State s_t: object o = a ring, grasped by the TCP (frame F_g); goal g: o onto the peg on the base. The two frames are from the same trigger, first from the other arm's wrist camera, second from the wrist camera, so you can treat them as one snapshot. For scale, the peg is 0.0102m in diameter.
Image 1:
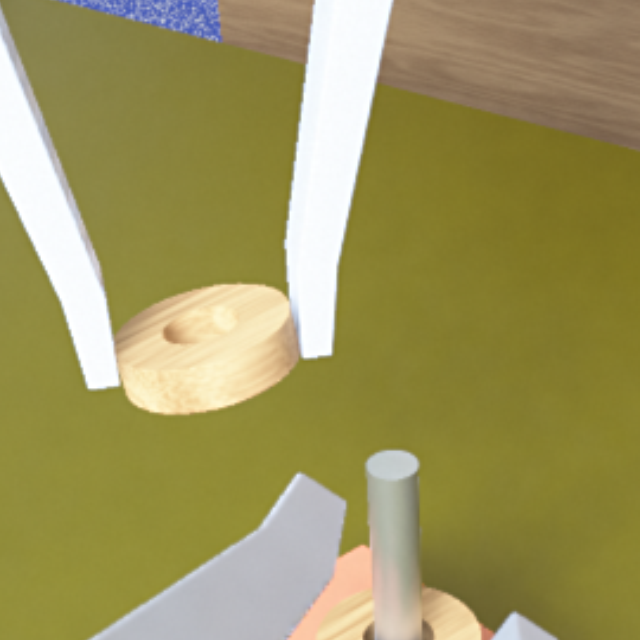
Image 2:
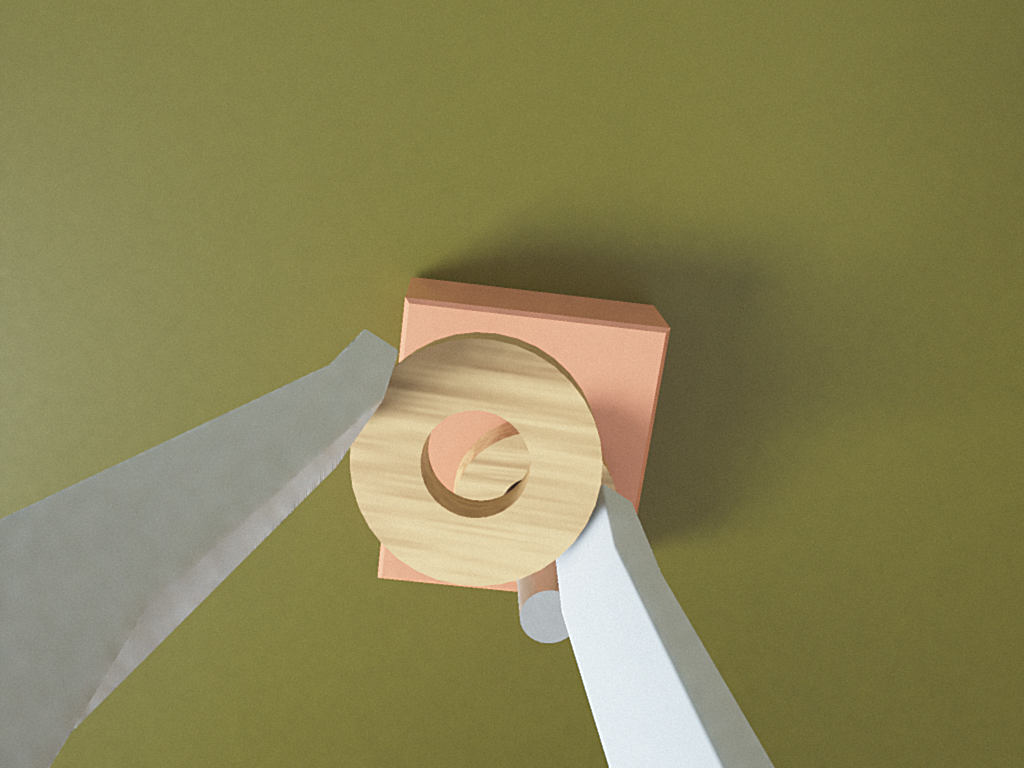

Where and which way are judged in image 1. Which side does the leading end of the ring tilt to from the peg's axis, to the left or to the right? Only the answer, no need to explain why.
right
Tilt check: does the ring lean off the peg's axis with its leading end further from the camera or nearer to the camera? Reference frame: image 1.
nearer
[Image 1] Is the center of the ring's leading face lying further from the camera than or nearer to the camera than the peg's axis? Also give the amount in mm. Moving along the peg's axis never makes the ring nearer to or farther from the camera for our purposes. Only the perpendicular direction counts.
18.1 mm further
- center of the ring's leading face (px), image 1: [213, 368]
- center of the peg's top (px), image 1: [392, 464]
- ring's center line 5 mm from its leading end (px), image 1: [207, 346]
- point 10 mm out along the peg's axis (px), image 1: [390, 421]
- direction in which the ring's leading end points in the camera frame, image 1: [0.18, 0.82, 0.55]
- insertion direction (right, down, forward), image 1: [0.02, 0.80, 0.59]
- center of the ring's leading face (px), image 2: [479, 450]
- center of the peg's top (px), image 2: [549, 616]
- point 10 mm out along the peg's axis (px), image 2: [553, 648]
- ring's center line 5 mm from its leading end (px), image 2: [477, 457]
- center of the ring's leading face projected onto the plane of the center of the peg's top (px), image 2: [479, 419]
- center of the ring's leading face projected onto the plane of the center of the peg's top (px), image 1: [220, 427]
